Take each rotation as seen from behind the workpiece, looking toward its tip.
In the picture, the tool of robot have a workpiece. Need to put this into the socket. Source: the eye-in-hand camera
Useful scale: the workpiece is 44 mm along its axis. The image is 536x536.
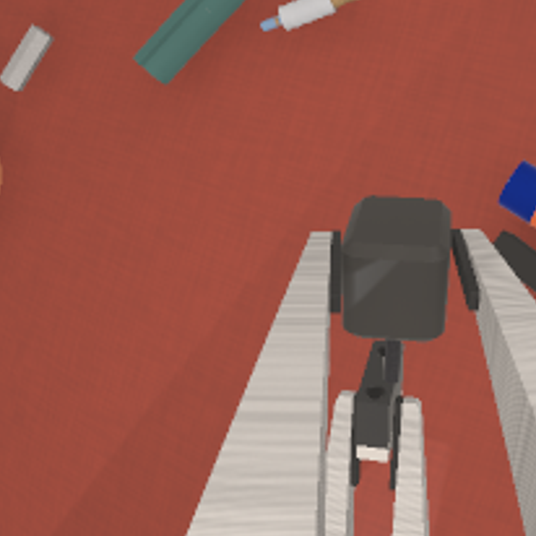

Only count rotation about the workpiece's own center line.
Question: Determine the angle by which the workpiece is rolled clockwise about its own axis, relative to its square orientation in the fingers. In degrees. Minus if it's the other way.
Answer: 9
